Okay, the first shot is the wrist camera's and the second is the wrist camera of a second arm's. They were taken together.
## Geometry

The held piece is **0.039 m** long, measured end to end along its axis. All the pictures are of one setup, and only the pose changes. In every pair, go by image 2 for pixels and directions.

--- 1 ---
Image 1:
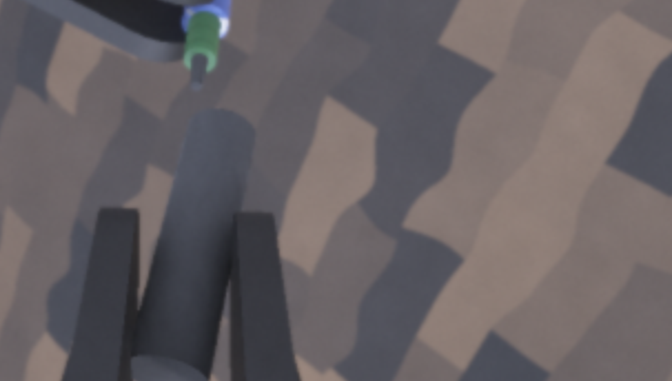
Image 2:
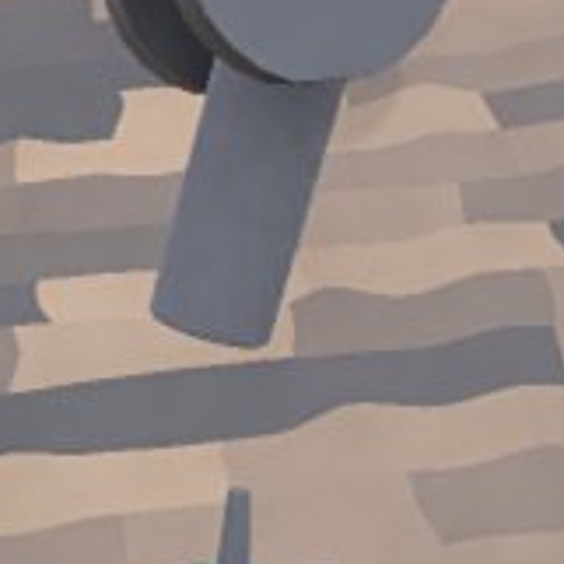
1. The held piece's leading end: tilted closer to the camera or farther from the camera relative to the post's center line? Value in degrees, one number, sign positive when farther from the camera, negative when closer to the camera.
+2.2
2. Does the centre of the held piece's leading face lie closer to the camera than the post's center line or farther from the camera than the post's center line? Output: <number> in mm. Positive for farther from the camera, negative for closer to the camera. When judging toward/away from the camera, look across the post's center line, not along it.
+4.0
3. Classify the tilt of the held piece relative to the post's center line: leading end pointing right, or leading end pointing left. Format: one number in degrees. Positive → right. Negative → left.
-11.9
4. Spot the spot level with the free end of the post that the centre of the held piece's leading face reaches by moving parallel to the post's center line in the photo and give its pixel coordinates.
(199, 473)
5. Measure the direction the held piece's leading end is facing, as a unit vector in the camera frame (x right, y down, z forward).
[-0.27, 0.93, 0.25]
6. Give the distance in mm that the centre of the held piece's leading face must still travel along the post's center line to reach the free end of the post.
12.5 mm

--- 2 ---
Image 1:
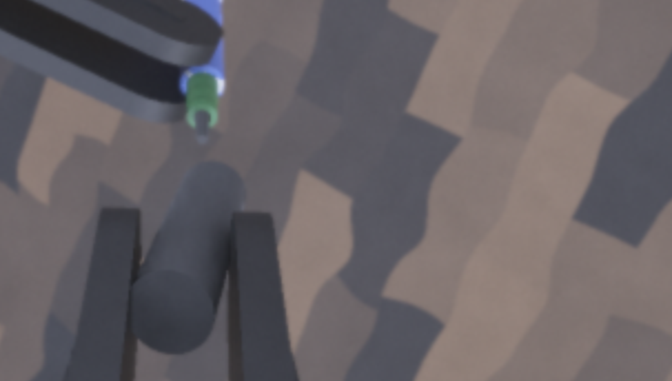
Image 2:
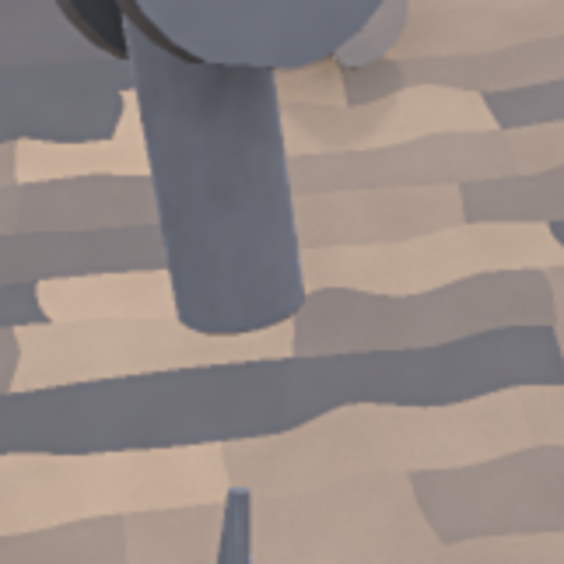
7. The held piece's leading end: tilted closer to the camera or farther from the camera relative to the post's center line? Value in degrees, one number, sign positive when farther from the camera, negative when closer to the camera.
+14.4
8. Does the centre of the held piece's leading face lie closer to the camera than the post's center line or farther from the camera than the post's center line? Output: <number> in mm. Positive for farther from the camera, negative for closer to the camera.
+1.5
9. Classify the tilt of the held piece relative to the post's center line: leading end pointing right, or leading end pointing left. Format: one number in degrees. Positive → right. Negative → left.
+12.0
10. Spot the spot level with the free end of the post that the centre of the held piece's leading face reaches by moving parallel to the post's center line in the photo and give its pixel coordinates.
(229, 483)
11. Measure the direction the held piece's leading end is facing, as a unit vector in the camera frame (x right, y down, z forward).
[0.16, 0.89, 0.44]
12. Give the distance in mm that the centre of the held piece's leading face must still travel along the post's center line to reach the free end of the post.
14.7 mm
